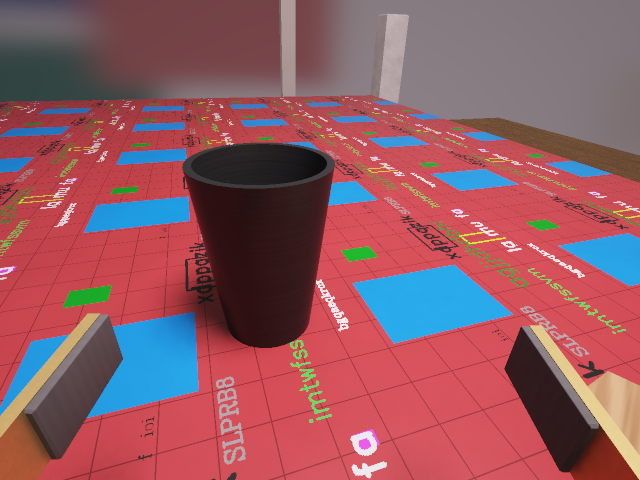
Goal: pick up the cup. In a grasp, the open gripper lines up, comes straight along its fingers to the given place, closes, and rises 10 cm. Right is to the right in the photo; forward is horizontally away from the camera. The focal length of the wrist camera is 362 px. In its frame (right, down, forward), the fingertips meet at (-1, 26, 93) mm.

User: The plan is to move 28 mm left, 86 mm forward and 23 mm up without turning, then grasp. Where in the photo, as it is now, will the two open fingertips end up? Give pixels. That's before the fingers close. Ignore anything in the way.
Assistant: (136, 151) and (370, 158)

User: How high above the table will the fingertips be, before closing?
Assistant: 95 mm

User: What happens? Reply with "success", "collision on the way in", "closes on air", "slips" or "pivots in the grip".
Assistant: success

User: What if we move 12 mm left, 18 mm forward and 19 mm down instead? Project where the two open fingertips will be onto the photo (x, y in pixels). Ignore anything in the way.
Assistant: (121, 341) and (433, 349)

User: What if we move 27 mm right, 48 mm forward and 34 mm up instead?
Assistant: (247, 154) and (556, 163)
